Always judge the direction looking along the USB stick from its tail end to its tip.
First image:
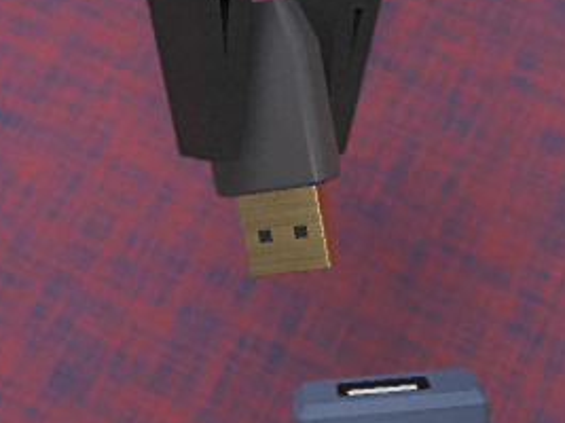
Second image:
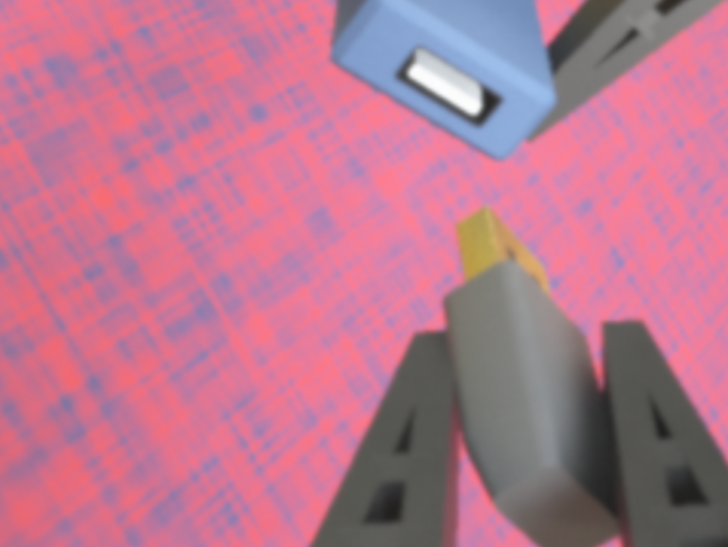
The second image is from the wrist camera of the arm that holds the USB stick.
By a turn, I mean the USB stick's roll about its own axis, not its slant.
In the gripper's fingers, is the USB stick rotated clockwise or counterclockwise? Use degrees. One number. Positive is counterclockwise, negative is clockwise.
31
